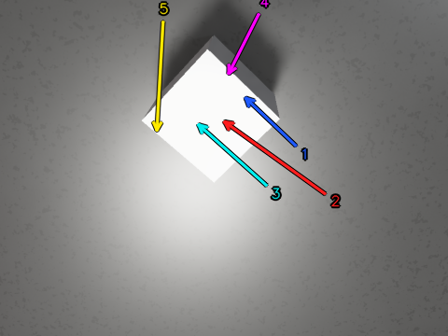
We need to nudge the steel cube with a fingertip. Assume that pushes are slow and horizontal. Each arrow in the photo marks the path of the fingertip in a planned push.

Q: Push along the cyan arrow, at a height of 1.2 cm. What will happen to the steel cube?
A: It slides, and turns clockwise by about 35° (seen from above).
